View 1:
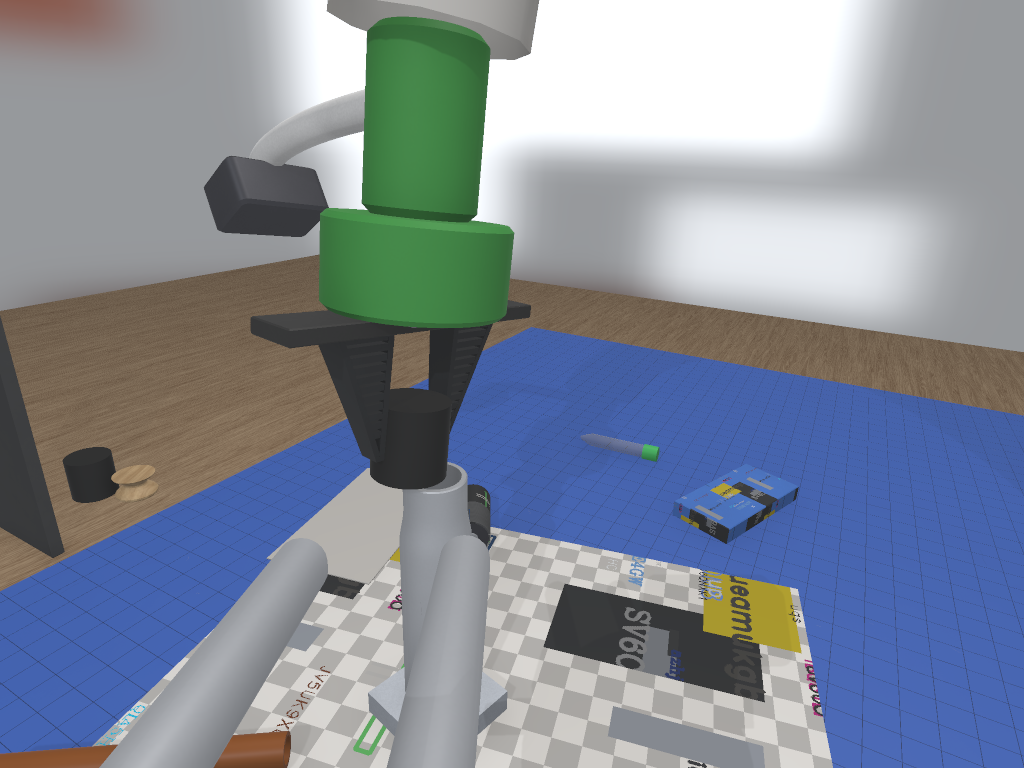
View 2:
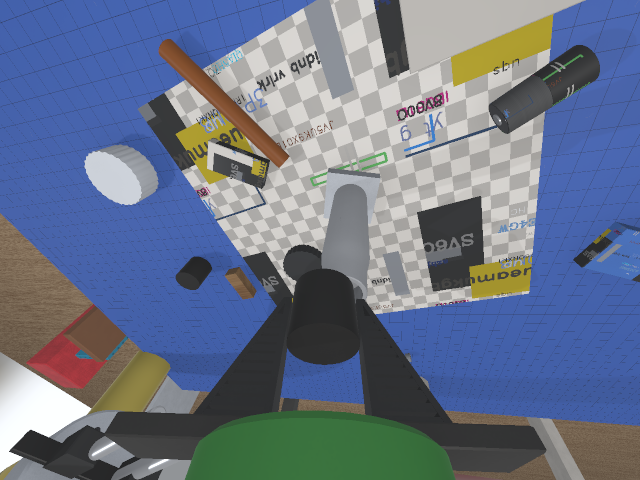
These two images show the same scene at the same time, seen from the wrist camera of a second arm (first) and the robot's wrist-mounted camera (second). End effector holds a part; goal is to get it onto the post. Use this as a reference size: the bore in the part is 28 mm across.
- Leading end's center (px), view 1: [408, 472]
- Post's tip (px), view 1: [435, 475]
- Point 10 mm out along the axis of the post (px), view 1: [434, 454]
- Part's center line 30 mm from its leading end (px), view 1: [412, 403]
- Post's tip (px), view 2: [342, 294]
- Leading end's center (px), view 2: [324, 290]
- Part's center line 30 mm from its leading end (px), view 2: [323, 342]
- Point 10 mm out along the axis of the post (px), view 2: [341, 308]
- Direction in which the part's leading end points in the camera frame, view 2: [0.03, -0.58, 0.82]
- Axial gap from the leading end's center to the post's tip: 3.5 mm
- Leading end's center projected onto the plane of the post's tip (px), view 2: [324, 285]
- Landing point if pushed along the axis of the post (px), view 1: [408, 480]

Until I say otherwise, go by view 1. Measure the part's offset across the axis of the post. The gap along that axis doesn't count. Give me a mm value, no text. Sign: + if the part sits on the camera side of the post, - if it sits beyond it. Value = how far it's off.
2.7

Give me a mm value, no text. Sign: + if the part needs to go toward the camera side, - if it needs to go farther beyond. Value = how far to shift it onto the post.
-2.7

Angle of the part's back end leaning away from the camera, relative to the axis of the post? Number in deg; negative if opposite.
4

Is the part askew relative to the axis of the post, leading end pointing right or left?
Left

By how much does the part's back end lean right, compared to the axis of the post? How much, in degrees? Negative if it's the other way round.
5
